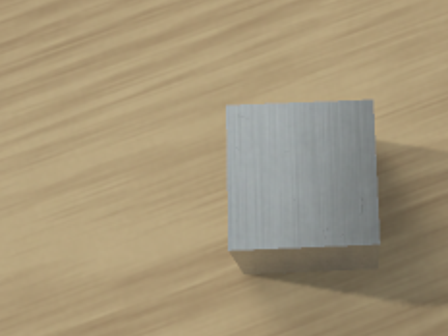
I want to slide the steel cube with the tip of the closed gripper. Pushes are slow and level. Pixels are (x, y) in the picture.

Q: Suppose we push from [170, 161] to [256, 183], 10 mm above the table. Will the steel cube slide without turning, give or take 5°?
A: Yes
